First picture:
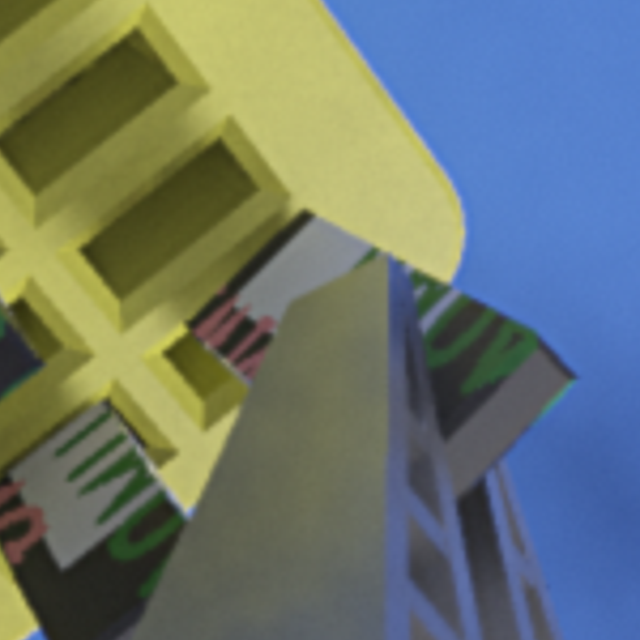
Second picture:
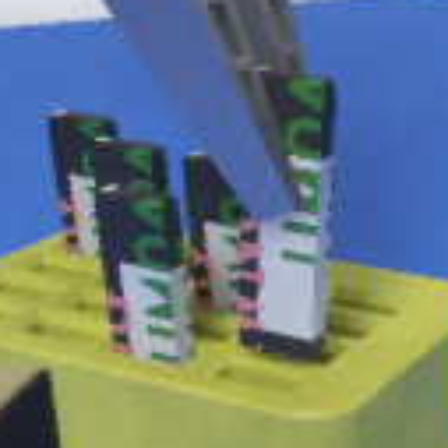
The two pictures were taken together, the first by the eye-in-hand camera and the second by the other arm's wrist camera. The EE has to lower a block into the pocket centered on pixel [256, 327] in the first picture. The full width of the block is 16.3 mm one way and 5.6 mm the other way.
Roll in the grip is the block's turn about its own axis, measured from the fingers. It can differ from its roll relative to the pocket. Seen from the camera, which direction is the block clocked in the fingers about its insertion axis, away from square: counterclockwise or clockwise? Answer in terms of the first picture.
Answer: counterclockwise
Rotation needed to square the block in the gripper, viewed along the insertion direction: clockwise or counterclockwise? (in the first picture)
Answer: Clockwise
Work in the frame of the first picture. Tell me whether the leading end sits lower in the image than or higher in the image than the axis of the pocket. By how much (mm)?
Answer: 5.7 mm higher
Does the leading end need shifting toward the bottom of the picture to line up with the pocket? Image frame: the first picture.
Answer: Yes
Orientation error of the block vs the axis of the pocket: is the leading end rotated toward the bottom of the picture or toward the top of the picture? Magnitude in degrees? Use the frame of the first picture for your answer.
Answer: 6° down
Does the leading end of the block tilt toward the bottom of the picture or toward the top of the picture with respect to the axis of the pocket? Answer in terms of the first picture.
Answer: Down
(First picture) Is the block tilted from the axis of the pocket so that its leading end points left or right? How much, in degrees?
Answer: 1° right
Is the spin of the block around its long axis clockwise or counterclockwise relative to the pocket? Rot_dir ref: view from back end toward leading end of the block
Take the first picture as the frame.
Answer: Counterclockwise
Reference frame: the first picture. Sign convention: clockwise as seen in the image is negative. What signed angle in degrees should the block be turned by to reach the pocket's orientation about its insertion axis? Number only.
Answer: -4
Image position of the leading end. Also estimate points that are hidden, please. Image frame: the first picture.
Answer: (259, 283)
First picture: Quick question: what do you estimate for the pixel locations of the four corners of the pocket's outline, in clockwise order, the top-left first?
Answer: (166, 359), (305, 245), (345, 296), (207, 408)
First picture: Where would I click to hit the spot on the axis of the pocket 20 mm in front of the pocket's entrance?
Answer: (327, 399)
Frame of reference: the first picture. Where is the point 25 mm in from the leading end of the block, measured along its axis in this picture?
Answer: (349, 344)
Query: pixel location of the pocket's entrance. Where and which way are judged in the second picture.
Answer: (255, 371)
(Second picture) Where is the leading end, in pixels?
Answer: (280, 352)
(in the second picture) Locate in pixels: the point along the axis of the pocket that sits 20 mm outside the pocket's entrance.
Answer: (248, 276)
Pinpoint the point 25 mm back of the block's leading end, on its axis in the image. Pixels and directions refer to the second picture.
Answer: (284, 229)
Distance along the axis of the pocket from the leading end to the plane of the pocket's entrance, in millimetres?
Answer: 2.8 mm
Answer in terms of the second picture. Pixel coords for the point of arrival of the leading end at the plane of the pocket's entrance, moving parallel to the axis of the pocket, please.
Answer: (281, 365)
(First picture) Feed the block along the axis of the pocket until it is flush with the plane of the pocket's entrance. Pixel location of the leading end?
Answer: (250, 274)
